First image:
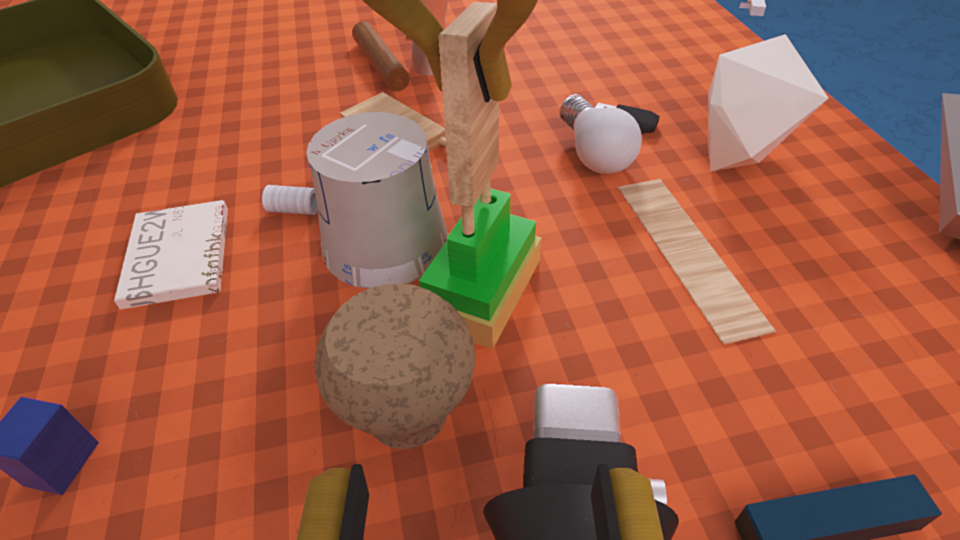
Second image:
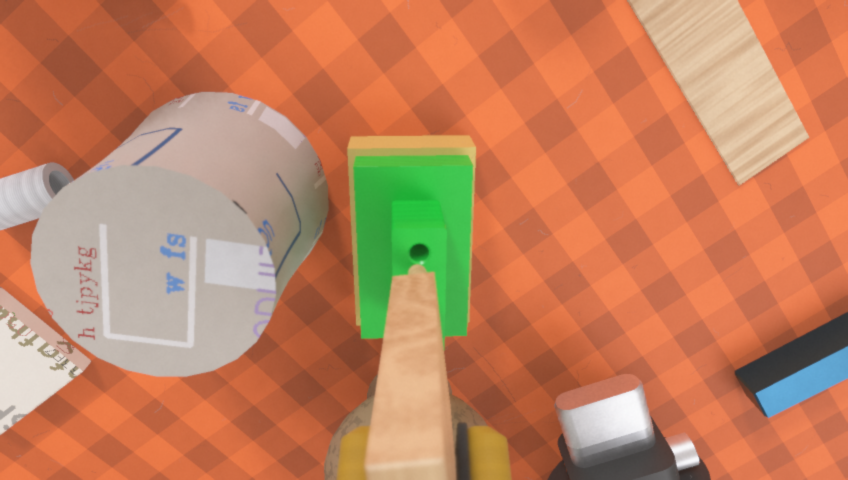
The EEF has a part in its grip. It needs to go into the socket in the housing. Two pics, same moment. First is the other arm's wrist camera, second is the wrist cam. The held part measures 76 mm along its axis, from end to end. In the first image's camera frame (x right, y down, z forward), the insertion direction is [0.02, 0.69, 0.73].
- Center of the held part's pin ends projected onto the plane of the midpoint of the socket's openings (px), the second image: [422, 307]
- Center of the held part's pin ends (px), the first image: [477, 216]
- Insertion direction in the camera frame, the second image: [-0.05, -0.39, 0.92]

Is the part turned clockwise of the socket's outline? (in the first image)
No.

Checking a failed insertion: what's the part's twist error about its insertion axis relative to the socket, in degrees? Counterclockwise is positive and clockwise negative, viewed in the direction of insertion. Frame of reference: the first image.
7°
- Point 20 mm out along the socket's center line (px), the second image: [423, 338]
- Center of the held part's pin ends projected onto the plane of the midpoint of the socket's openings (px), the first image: [477, 222]
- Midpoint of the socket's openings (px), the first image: [479, 215]
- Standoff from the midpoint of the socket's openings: 3 mm

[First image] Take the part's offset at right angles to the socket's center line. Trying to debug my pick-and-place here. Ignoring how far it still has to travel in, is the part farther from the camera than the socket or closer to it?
Closer

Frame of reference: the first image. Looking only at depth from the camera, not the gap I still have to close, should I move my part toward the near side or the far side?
Toward the far side.
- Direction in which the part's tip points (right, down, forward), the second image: [0.00, -0.29, 0.96]
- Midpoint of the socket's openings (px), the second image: [419, 293]

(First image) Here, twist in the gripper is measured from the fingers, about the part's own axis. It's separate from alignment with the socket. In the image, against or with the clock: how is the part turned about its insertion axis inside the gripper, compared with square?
against the clock
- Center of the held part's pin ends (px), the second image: [422, 313]

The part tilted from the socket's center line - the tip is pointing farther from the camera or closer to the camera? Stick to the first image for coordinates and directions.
Closer

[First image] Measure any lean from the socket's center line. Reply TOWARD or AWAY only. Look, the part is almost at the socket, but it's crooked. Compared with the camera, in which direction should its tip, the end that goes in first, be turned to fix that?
AWAY
